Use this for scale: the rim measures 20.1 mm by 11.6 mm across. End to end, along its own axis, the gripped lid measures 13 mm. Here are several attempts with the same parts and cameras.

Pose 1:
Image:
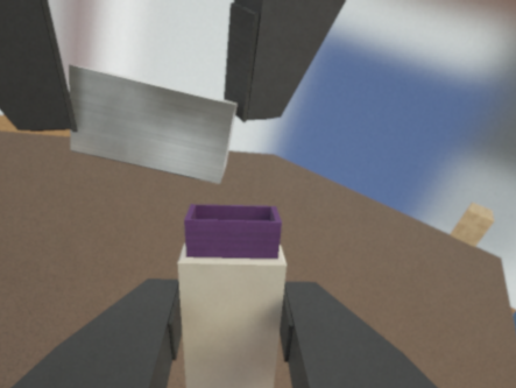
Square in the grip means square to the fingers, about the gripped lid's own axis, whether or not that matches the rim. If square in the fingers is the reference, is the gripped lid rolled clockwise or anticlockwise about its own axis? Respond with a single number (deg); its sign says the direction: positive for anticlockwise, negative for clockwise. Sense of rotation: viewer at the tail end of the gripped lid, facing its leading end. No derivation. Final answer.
-26
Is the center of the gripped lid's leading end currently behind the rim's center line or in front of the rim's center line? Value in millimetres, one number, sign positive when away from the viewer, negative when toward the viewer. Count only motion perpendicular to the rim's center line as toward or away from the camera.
-0.4
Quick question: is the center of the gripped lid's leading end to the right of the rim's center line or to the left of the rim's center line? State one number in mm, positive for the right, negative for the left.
-15.2
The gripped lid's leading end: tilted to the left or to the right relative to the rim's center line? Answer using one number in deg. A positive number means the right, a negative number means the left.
-11
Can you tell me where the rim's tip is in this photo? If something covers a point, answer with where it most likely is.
[233, 212]
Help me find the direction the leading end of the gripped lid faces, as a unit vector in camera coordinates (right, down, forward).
[-0.21, 0.86, 0.47]

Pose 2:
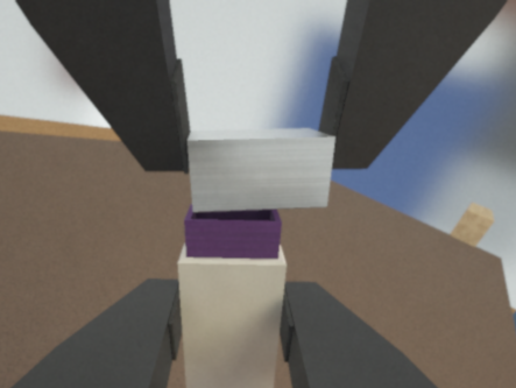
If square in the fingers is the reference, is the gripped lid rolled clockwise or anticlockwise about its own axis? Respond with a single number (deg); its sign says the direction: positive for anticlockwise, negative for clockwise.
4
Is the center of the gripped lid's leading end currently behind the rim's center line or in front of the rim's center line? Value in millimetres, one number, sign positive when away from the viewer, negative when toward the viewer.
0.8
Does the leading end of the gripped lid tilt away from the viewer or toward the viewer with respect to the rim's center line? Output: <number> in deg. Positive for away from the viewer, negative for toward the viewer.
0
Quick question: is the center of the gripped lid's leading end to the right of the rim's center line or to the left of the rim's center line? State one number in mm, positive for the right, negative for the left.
4.6
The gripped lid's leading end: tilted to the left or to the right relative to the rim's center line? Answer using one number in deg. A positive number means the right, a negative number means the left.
2
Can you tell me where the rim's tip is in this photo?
[233, 212]
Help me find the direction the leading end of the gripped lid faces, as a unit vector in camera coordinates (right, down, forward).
[0.01, 0.87, 0.48]

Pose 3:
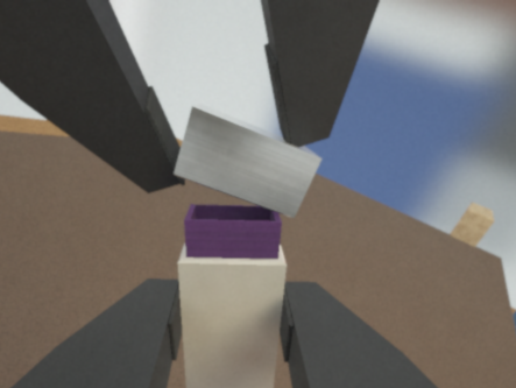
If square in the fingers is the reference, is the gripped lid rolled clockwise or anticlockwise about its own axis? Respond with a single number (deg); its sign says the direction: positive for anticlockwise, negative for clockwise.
2
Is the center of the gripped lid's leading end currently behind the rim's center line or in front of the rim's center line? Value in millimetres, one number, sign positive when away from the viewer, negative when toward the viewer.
5.3
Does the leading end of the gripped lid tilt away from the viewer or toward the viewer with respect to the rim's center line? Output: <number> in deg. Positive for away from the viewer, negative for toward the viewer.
0
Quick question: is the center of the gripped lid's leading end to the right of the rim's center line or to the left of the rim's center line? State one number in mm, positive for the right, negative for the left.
0.3
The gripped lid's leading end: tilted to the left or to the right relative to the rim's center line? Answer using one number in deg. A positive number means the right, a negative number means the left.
-19
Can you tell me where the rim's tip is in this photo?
[233, 212]
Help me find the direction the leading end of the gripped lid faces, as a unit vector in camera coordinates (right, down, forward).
[-0.35, 0.82, 0.45]

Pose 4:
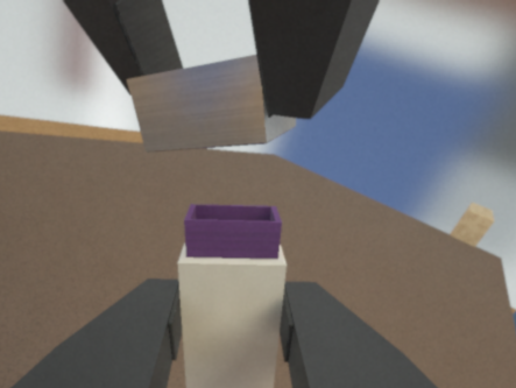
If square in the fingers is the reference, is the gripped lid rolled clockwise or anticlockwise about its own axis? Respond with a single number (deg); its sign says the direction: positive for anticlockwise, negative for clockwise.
16
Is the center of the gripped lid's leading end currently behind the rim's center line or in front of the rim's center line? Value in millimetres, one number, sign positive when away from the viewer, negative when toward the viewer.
2.9
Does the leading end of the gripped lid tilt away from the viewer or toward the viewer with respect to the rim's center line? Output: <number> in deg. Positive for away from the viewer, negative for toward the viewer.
1
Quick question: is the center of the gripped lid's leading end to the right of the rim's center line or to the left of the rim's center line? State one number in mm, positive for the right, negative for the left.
-2.5
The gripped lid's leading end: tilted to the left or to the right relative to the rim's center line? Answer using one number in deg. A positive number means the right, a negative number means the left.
9
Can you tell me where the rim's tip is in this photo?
[233, 212]
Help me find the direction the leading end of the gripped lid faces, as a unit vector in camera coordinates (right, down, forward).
[0.14, 0.85, 0.50]

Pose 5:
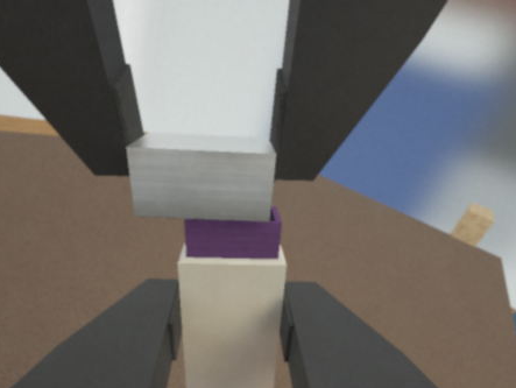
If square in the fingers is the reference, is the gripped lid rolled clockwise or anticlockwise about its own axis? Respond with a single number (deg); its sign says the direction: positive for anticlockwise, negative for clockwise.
0
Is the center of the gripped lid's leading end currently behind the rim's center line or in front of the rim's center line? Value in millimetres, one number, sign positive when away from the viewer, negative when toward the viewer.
0.4
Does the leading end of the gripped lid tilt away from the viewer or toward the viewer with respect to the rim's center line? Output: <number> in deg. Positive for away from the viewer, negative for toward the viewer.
3
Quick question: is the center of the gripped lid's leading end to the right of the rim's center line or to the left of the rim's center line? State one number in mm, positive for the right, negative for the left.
-6.0
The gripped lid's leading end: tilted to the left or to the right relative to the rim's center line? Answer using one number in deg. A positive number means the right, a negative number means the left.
-1
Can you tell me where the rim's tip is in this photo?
[233, 212]
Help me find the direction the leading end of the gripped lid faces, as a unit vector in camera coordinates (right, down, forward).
[-0.04, 0.85, 0.52]

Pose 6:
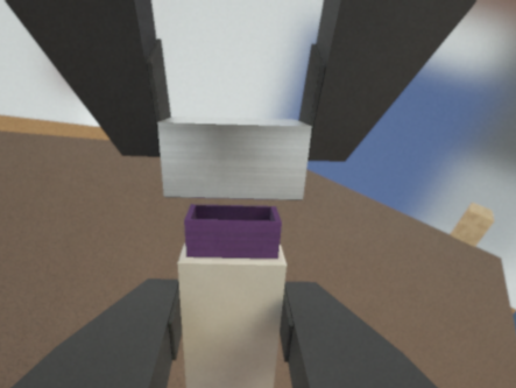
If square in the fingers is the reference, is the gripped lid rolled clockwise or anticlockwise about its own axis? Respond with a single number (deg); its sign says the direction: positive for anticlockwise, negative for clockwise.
0
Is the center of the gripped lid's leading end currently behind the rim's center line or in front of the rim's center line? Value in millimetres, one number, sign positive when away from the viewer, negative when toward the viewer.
0.0
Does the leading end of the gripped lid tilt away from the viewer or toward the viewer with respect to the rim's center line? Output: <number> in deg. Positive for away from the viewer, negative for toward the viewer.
0
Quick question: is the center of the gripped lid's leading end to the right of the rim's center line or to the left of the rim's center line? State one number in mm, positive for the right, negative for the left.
0.0
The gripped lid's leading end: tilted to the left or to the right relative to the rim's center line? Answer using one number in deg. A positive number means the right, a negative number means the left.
0
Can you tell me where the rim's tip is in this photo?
[233, 212]
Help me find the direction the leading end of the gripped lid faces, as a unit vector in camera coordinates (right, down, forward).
[-0.03, 0.88, 0.48]
